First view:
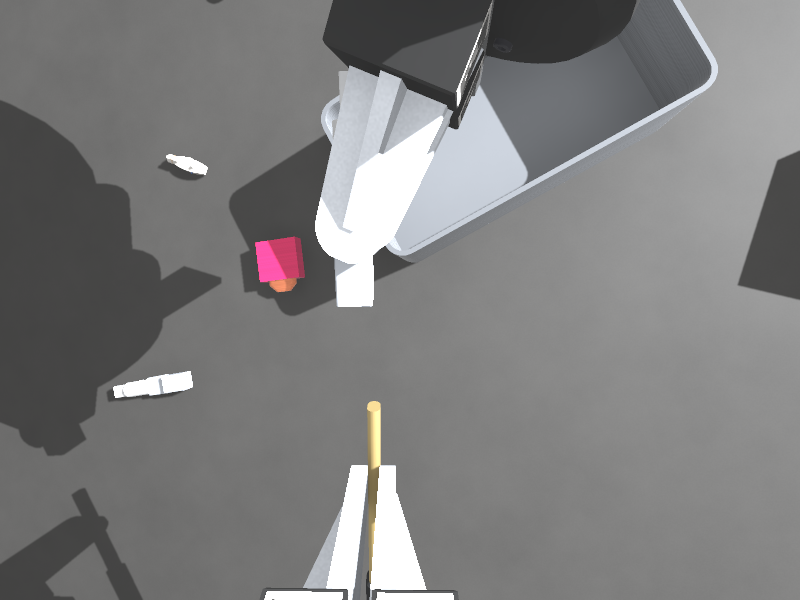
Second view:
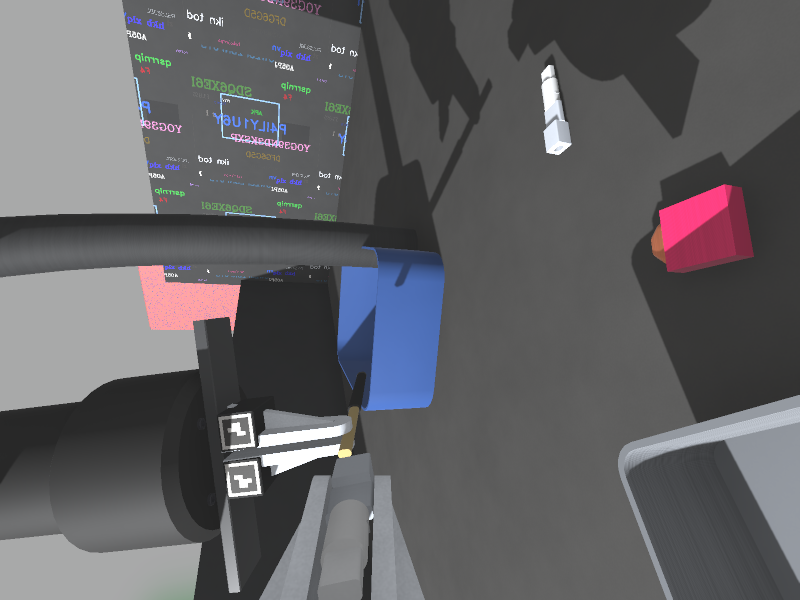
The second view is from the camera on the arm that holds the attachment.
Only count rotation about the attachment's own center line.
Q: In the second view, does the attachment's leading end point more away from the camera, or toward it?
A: away

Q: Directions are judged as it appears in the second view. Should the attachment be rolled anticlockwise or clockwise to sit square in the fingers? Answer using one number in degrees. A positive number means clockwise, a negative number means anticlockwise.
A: 11
